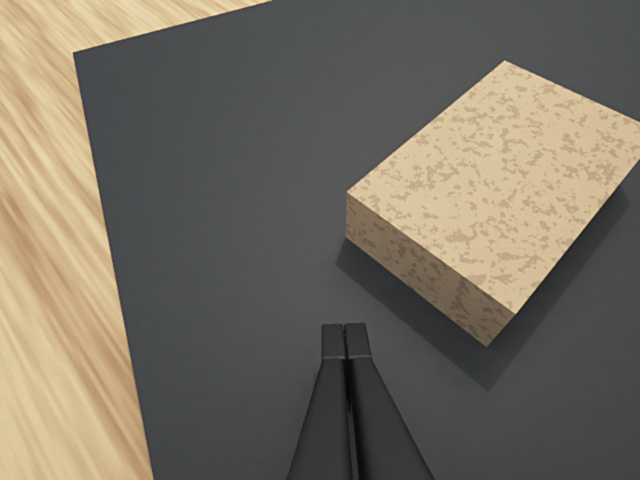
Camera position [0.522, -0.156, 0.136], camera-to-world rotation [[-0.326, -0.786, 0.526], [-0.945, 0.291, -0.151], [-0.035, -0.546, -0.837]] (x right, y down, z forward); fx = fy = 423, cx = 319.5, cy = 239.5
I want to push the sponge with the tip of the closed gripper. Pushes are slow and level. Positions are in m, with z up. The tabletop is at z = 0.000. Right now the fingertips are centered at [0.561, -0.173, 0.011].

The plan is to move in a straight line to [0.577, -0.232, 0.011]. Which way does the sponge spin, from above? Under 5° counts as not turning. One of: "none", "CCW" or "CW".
CCW

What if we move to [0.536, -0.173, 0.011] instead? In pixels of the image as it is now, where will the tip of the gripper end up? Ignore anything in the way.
[377, 434]
